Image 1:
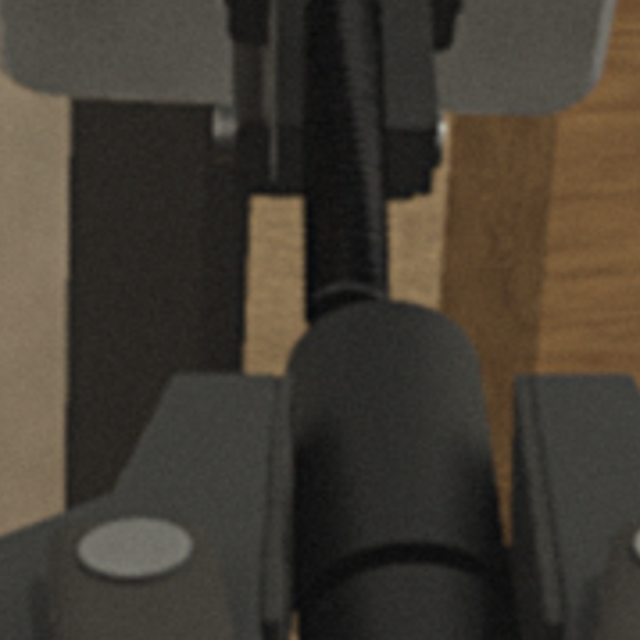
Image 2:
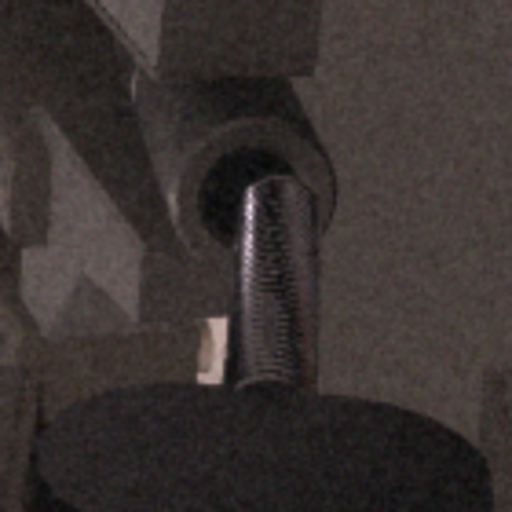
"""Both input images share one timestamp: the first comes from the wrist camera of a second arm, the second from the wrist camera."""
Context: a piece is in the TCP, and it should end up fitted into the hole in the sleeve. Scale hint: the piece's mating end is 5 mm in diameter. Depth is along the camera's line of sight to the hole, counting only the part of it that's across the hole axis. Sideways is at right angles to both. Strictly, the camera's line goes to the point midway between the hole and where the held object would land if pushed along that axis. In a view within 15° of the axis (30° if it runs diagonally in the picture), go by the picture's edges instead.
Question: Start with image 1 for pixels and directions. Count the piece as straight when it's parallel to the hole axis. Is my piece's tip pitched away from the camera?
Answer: Yes.
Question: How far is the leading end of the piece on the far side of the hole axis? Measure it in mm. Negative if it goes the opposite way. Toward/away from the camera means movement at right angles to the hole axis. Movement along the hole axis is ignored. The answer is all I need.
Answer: 0
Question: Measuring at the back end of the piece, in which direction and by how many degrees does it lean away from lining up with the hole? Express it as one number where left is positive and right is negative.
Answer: -3°
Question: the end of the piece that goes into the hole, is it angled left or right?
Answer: left
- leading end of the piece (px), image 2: [279, 211]
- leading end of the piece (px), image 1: [347, 317]
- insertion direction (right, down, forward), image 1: [0.07, 0.65, -0.75]
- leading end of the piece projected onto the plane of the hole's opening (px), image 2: [264, 176]
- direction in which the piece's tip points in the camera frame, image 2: [0.02, -0.47, 0.88]
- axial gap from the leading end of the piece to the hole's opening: 6 mm
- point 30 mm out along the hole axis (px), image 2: [348, 420]
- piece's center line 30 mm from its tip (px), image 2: [265, 460]
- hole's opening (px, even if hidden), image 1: [381, 374]
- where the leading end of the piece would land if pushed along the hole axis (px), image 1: [352, 381]
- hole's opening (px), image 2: [254, 199]
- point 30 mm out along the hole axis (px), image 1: [352, 80]
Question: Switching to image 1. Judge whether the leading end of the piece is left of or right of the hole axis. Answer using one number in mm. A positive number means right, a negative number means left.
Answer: -2
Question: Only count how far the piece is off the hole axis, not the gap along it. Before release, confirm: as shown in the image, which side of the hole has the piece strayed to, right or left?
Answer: Left
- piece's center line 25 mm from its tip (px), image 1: [342, 18]
